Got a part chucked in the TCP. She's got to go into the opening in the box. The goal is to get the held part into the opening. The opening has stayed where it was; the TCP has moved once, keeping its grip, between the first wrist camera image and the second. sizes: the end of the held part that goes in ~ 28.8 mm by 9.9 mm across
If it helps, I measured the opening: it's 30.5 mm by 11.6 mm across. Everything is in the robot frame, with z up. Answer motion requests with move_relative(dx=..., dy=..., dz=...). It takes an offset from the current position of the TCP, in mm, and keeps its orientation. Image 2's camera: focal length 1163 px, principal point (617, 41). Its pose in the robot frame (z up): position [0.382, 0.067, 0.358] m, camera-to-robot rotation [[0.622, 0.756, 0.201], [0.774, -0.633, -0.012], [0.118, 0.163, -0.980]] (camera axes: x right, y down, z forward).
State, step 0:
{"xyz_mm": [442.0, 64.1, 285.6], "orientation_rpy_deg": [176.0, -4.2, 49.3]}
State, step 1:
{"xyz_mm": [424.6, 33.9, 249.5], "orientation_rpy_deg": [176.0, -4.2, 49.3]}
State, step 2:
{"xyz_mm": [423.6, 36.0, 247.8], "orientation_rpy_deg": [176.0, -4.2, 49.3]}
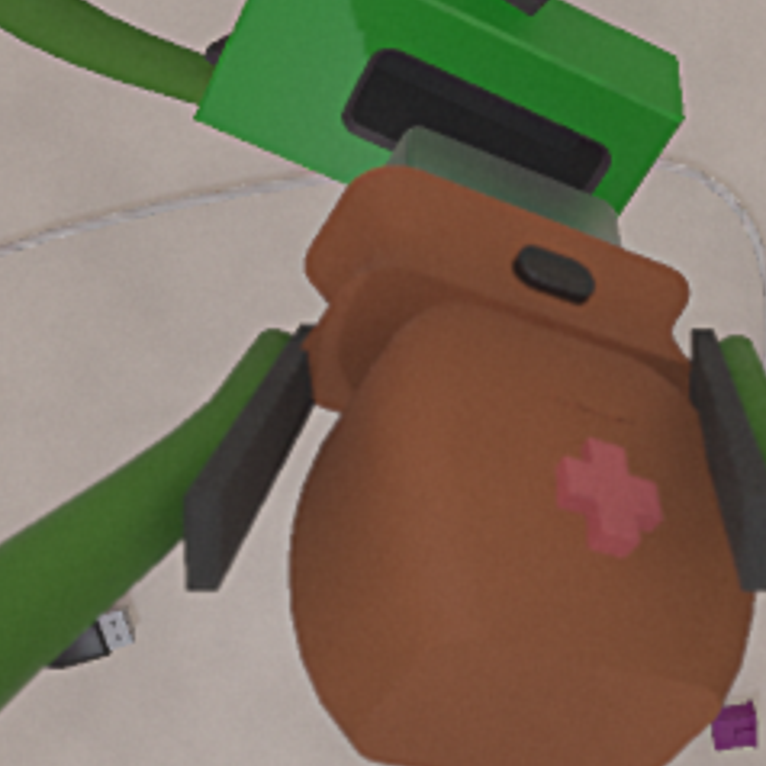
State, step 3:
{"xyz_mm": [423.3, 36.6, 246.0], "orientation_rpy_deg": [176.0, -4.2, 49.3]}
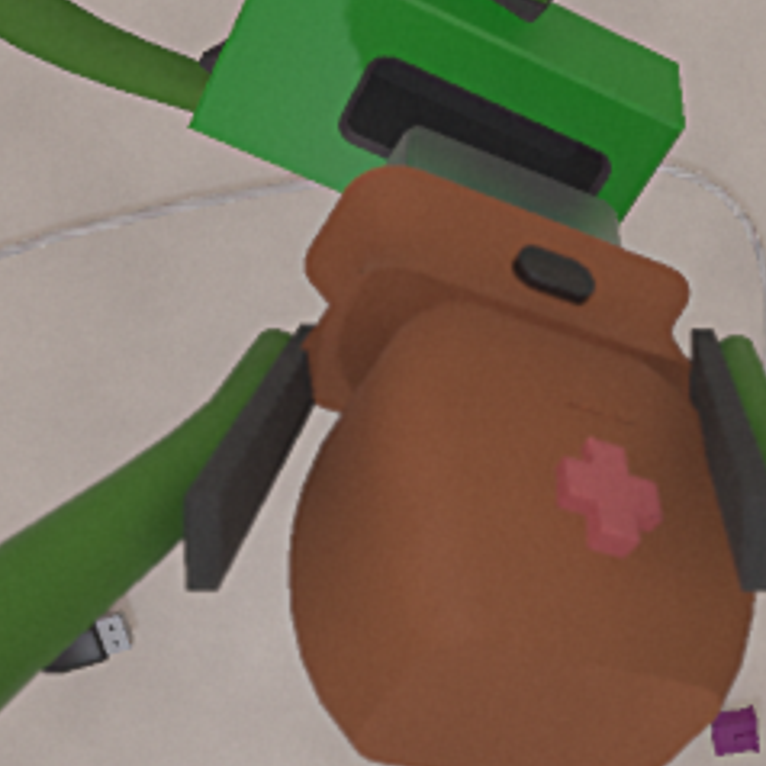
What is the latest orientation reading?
[176.0, -4.2, 49.3]
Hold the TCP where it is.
move_relative(dx=0.0, dy=0.0, dz=0.0)
